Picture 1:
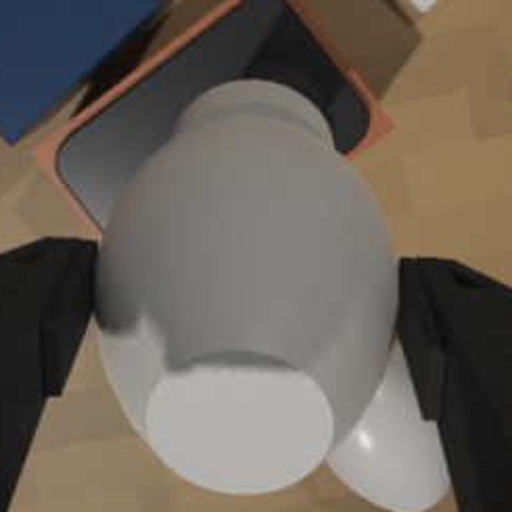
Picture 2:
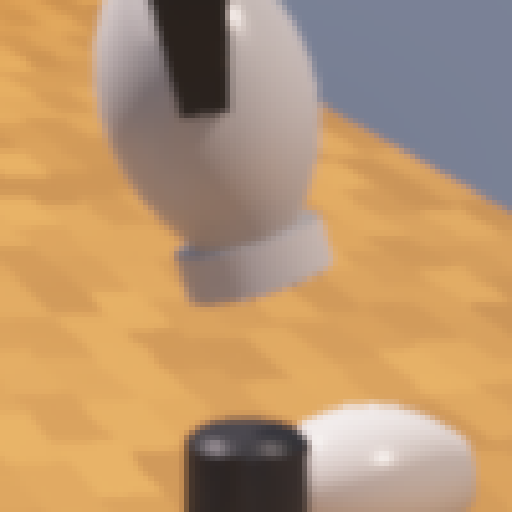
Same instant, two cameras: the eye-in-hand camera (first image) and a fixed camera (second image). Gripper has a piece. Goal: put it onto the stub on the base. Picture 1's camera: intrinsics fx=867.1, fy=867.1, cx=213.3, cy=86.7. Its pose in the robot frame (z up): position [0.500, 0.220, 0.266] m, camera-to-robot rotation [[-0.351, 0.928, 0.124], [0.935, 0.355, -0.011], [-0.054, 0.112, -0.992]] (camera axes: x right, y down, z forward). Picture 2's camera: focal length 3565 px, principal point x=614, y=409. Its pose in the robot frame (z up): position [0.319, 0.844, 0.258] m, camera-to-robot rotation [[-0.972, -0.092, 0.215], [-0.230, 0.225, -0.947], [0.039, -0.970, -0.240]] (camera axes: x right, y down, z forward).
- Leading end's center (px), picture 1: x=251, y=154
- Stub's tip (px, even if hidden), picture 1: x=278, y=139
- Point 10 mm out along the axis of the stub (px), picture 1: x=279, y=148
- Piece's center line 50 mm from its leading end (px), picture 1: x=242, y=350
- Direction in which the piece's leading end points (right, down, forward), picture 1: [0.06, -0.39, 0.92]
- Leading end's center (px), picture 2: x=260, y=281
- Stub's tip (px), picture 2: x=247, y=430
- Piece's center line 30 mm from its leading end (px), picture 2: x=215, y=126
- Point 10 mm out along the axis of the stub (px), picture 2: x=248, y=378
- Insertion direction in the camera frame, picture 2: [-0.04, 0.97, 0.24]
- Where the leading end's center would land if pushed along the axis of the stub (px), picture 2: x=258, y=423
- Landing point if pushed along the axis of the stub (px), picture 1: x=253, y=129

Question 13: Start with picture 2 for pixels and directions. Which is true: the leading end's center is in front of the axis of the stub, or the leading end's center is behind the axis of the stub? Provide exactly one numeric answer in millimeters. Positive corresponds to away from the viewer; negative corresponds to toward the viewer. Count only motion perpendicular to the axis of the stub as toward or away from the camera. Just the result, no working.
5.1

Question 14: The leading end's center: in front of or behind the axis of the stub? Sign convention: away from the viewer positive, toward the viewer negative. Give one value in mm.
5.1

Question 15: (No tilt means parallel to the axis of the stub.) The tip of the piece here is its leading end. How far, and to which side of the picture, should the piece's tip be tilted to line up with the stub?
17° to the left

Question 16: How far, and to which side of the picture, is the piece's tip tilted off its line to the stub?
17° to the right

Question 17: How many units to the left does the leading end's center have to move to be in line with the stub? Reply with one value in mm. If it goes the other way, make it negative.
1.9

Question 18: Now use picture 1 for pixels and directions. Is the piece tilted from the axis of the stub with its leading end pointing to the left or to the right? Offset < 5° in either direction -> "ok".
ok

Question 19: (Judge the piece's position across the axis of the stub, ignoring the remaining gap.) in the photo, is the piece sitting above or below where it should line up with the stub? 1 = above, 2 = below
1

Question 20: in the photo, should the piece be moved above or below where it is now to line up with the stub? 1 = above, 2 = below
2

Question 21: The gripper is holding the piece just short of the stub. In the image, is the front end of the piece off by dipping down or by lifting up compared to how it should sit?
up

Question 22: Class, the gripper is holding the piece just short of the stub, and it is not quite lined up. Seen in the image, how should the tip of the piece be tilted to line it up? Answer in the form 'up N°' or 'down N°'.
down 17°
